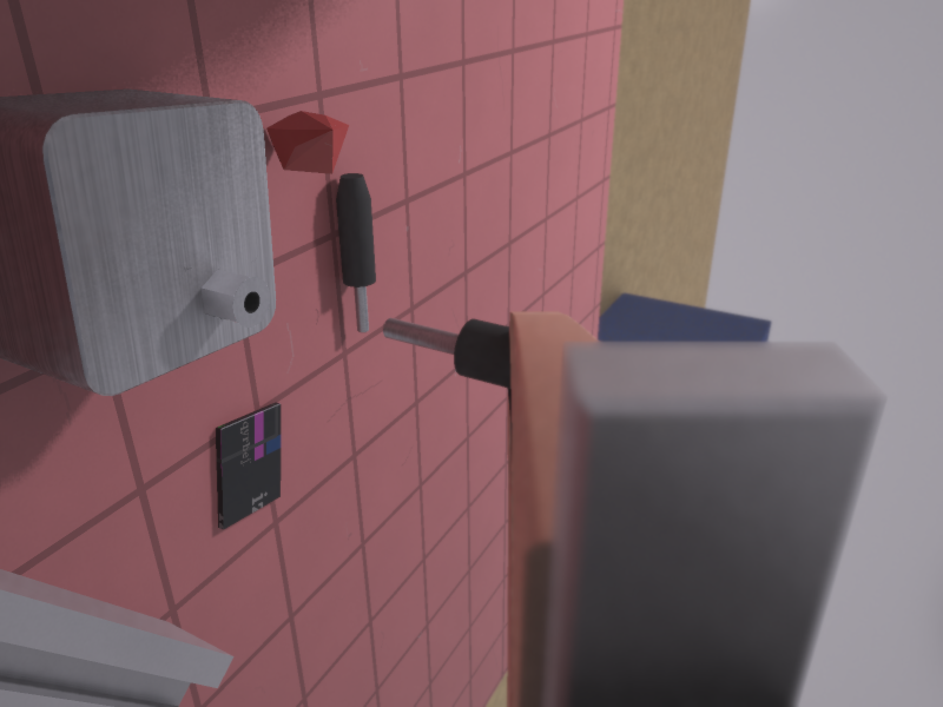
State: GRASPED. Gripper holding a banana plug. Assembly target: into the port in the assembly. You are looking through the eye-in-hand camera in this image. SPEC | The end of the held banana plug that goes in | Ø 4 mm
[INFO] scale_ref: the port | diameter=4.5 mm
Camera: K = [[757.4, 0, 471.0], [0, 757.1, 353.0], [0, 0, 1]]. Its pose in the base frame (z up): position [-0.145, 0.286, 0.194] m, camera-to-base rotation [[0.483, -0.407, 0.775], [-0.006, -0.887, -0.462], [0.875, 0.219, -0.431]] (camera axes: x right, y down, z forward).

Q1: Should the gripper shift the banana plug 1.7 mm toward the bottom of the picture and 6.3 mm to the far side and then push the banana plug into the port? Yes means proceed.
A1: No. That move goes the wrong way. Shift the banana plug 1.7 mm toward the bottom of the picture and 6.3 mm to the near side. Then slide it straight in.

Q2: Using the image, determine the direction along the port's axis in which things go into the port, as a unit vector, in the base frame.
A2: [0.00, 0.00, -1.00]

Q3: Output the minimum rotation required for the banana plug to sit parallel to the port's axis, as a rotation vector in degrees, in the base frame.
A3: [0, 0, 0]

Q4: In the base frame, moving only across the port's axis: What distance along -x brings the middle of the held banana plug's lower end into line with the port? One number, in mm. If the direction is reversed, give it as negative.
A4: 6.3

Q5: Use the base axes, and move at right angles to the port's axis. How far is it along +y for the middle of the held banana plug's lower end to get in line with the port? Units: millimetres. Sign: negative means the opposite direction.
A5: 1.8

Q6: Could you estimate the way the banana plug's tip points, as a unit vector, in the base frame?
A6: [0.00, 0.00, -1.00]

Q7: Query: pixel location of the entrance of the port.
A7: [251, 302]

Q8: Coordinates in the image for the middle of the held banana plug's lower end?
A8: [386, 327]

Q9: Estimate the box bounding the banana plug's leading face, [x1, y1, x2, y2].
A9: [382, 320, 390, 334]

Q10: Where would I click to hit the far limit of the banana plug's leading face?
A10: [390, 328]

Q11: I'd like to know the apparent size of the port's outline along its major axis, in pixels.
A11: 22

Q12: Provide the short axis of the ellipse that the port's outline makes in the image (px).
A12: 16

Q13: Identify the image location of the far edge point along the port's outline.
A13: [259, 304]

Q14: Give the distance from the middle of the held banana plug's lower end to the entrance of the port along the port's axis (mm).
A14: 28.4

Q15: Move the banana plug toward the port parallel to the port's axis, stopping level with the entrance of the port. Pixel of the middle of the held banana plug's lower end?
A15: [274, 299]

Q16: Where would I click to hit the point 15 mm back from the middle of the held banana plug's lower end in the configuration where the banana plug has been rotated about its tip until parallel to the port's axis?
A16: [454, 343]
